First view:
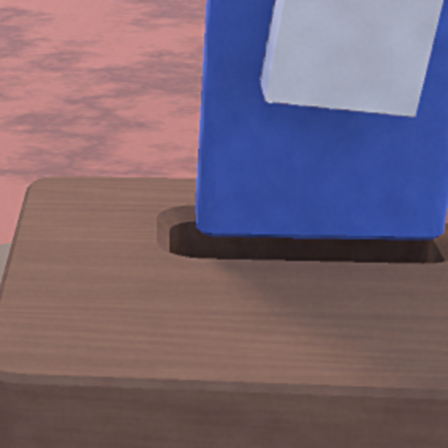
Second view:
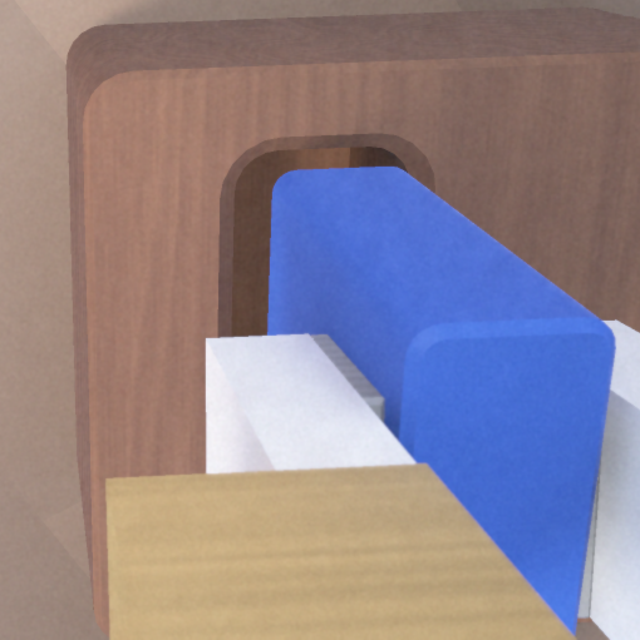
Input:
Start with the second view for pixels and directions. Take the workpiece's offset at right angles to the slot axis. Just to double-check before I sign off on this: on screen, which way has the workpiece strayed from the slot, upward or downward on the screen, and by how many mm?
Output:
Upward, 1.4 mm

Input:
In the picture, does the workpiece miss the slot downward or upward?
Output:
It misses upward in the picture.
